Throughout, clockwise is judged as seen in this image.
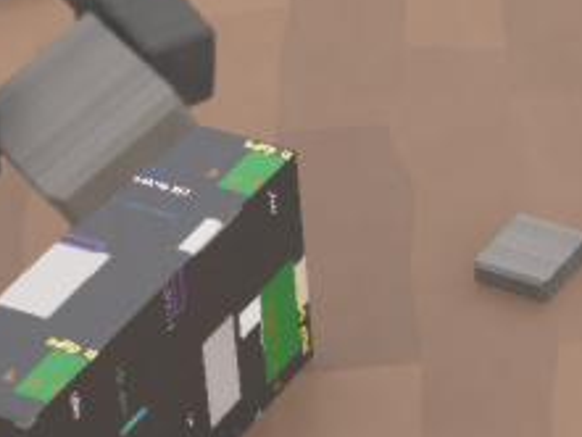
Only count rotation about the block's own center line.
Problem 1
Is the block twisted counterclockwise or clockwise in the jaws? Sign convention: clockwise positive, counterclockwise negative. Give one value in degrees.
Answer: -25
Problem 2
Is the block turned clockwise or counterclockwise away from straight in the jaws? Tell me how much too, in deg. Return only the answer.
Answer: Counterclockwise, 25°
